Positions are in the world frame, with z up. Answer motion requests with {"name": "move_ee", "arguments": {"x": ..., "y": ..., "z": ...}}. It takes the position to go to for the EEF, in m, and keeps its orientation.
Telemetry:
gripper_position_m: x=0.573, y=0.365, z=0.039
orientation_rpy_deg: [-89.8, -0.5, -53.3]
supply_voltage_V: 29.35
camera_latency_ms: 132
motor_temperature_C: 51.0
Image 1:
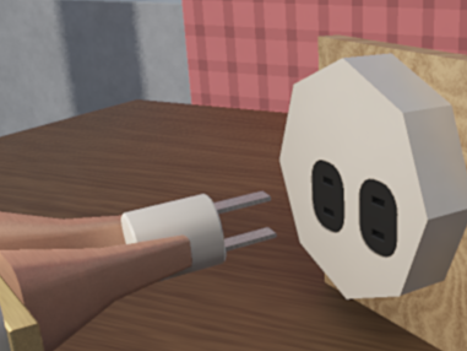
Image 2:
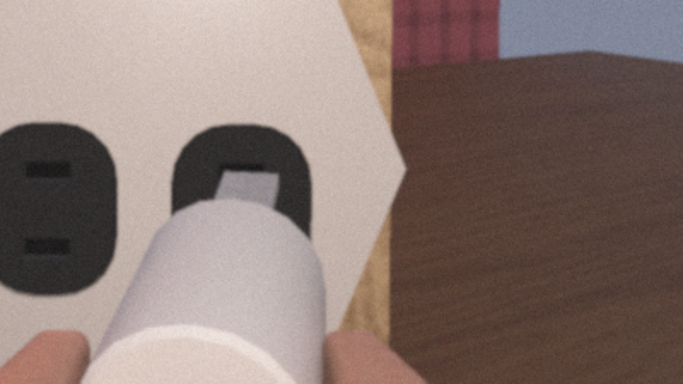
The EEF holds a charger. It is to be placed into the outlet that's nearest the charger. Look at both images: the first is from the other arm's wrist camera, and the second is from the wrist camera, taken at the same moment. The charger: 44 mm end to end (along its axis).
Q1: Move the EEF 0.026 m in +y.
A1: {"name": "move_ee", "arguments": {"x": 0.573, "y": 0.391, "z": 0.039}}
